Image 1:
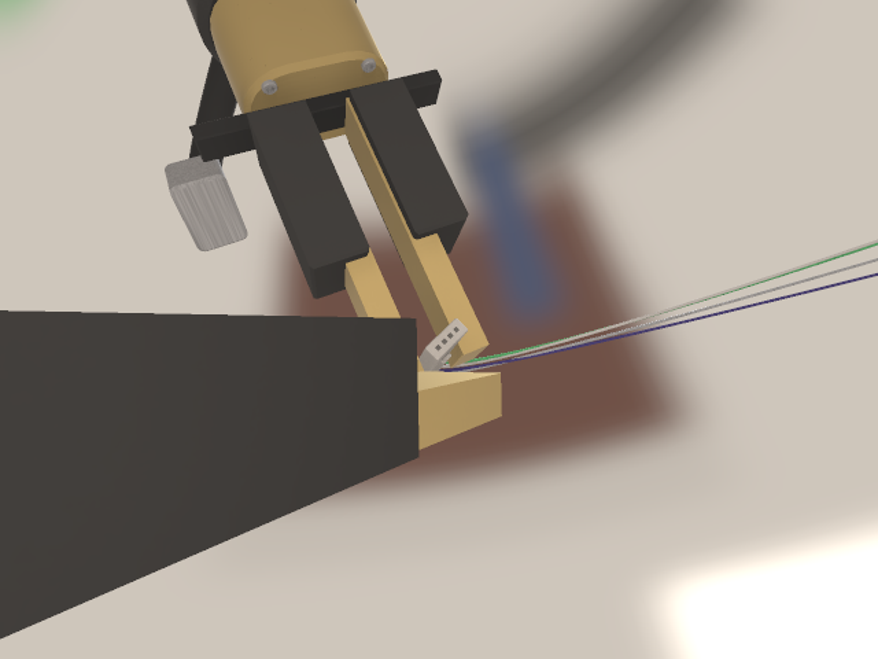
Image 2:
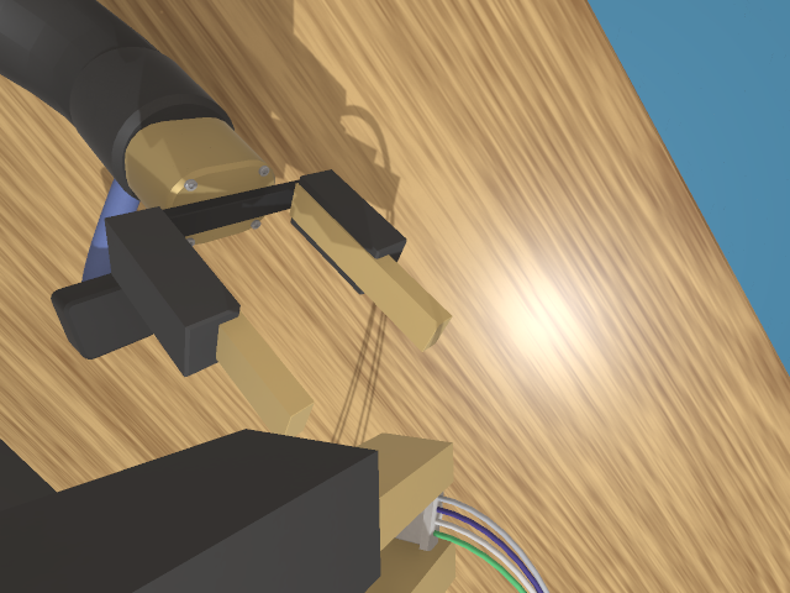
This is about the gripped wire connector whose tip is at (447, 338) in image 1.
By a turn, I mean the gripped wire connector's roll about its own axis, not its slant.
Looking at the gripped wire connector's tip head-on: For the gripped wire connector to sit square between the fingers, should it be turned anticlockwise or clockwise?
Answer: clockwise

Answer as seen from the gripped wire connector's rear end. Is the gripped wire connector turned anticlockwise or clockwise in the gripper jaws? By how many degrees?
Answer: 22° clockwise

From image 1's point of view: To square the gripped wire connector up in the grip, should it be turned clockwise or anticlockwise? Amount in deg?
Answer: 22° clockwise

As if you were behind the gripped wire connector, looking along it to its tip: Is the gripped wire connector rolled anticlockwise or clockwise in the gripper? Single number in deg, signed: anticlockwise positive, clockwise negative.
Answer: -22

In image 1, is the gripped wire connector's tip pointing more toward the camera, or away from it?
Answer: toward
